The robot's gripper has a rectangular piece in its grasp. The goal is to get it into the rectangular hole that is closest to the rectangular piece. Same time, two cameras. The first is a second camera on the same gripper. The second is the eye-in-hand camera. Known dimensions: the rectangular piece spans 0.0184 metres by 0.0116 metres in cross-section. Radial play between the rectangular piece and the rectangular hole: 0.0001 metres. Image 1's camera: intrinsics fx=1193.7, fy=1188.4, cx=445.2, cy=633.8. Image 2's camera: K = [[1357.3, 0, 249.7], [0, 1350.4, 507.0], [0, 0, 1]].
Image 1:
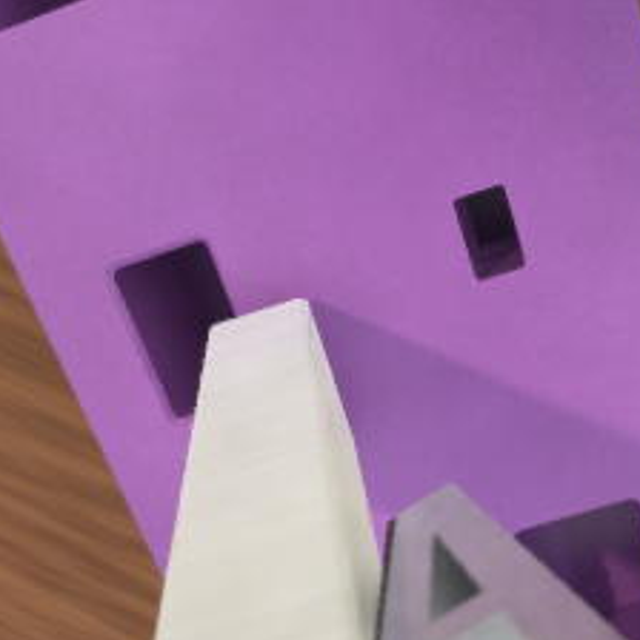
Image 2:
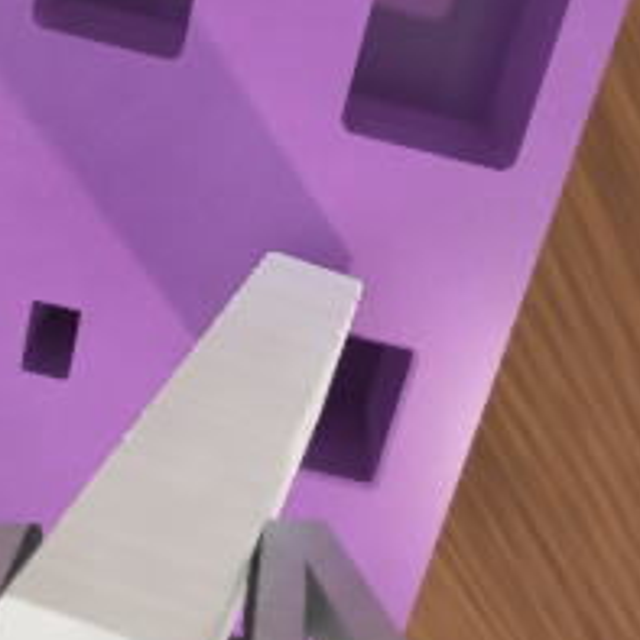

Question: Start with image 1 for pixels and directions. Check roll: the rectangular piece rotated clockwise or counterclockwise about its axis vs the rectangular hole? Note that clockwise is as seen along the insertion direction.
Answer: Clockwise

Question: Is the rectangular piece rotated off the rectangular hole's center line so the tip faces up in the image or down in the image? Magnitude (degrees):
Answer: Down, 0.2°

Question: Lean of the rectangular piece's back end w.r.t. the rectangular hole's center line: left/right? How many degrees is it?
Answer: Right, 9.6°

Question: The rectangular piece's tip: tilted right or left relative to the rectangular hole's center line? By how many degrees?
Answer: Left, 9.6°

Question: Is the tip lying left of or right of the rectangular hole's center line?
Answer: Right

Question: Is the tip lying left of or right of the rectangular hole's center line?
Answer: Right

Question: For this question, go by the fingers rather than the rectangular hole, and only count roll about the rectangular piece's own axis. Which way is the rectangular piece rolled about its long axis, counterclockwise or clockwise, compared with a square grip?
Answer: Clockwise

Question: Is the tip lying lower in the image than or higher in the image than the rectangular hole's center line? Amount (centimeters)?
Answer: Lower, 0.53 cm
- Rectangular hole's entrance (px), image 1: [189, 334]
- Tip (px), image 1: [283, 388]
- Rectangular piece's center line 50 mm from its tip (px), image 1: [293, 558]
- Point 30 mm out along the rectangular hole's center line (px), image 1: [117, 408]
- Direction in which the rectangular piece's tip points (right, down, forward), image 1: [-0.13, -0.45, 0.88]
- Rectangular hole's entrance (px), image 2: [346, 411]
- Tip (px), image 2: [292, 339]
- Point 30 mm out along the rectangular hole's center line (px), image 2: [355, 529]
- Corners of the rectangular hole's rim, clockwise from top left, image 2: [319, 330], [415, 353], [372, 487], [280, 466]
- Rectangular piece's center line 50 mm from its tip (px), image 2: [201, 503]
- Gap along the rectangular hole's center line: 0.34 cm
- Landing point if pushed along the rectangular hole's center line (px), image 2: [292, 329]
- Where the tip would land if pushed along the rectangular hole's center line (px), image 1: [288, 380]

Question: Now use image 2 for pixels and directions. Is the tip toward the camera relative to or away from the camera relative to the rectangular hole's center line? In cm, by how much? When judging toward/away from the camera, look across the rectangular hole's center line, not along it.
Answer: Toward, 1.08 cm

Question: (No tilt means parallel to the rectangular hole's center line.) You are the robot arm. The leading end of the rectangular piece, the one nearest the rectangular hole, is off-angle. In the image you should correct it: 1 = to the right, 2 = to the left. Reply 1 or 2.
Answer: 2

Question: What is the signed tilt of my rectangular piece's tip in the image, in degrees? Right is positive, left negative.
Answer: 8.0°

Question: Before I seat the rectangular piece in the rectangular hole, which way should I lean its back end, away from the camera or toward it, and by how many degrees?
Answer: Away from the camera, by 5.3 degrees.

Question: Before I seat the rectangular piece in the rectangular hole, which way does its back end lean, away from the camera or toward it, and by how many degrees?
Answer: Toward the camera, by 5.3 degrees.
